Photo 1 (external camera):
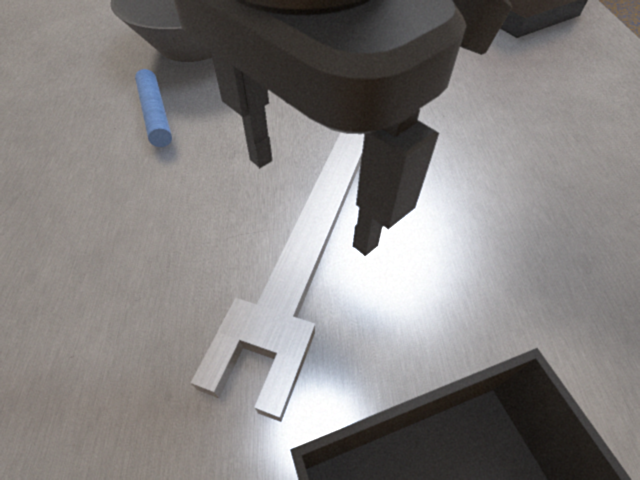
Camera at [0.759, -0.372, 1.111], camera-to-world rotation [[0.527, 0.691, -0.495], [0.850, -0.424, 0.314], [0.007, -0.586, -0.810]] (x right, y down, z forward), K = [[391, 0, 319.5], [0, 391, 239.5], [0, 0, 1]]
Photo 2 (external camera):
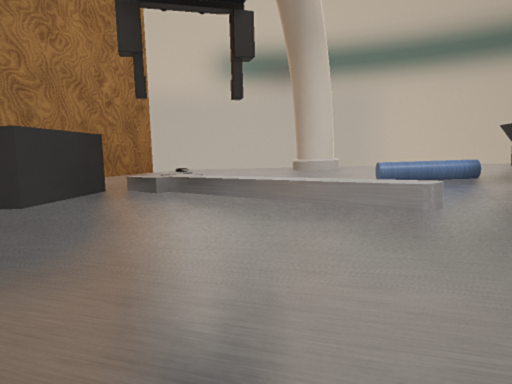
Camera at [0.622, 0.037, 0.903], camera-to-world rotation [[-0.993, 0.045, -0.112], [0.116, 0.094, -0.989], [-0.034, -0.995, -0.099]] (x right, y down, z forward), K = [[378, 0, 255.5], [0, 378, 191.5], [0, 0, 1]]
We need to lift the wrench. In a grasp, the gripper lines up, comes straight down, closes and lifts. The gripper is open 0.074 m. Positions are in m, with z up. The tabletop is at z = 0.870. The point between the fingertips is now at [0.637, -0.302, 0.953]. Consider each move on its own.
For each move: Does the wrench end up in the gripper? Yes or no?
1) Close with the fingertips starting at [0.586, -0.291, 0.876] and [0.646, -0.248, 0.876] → Yes
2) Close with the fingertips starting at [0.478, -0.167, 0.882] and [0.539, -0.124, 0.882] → No
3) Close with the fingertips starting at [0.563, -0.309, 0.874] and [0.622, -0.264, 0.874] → Yes
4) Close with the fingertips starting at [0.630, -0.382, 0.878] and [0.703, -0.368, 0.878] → No
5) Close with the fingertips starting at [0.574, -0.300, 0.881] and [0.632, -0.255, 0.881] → Yes
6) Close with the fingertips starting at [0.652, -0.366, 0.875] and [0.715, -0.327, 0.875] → No
